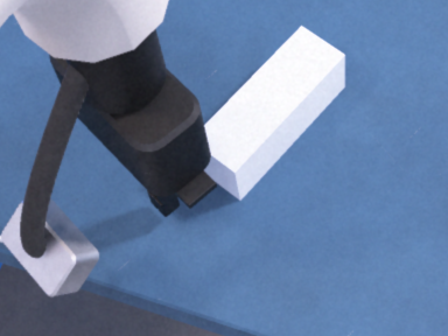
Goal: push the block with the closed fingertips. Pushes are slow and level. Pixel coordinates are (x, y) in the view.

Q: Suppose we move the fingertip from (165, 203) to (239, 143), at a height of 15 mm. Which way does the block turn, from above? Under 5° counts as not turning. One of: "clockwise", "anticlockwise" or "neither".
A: neither
